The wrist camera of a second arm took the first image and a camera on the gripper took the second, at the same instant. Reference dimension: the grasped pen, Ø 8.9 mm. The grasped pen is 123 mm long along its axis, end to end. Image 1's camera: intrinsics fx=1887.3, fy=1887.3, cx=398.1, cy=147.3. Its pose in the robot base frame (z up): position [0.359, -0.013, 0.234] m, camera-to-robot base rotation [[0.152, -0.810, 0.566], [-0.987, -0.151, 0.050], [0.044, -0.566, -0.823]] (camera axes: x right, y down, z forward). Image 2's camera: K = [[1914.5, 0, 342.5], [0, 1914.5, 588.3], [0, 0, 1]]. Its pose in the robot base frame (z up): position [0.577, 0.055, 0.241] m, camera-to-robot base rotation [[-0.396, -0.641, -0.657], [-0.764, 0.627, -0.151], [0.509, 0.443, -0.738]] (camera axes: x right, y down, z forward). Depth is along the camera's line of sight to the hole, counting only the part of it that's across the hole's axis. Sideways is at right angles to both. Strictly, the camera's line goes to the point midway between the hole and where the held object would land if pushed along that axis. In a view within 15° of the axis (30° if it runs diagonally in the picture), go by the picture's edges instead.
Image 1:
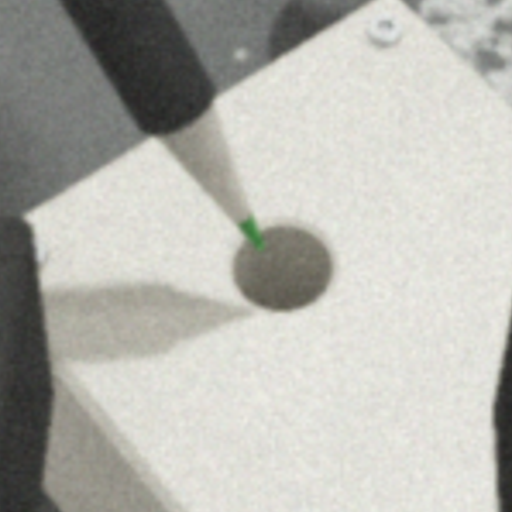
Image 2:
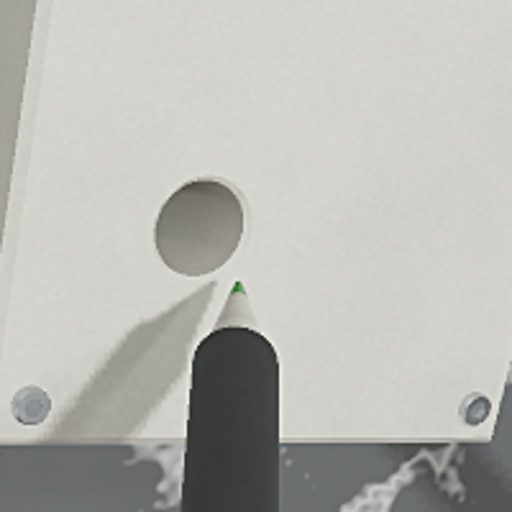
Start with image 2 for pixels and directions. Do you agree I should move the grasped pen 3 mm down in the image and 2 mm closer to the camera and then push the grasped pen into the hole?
Not yet. That move goes the wrong way. Tilt the grasped pen's rear end 19.7° up in the image and 21.6° farther from the camera, pivoting on its leading end. Shift the grasped pen 3 mm up in the image and 2 mm closer to the camera. Then guide it straight in.
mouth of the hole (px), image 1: (282, 264)
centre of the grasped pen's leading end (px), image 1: (261, 247)
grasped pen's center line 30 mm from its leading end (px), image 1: (134, 36)
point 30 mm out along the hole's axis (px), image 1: (280, 107)
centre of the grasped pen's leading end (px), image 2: (238, 284)
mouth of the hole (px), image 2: (202, 230)
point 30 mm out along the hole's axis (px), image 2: (335, 319)
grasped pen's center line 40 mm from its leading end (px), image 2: (232, 456)
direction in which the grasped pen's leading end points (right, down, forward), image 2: [-0.03, -0.54, 0.84]
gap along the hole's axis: 8 mm
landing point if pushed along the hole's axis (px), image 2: (204, 260)
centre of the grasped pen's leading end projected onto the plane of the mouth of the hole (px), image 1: (262, 287)
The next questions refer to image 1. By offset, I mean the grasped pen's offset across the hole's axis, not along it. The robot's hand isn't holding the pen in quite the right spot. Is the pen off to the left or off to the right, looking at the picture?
It's off to the left.
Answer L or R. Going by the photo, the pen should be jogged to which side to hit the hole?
R
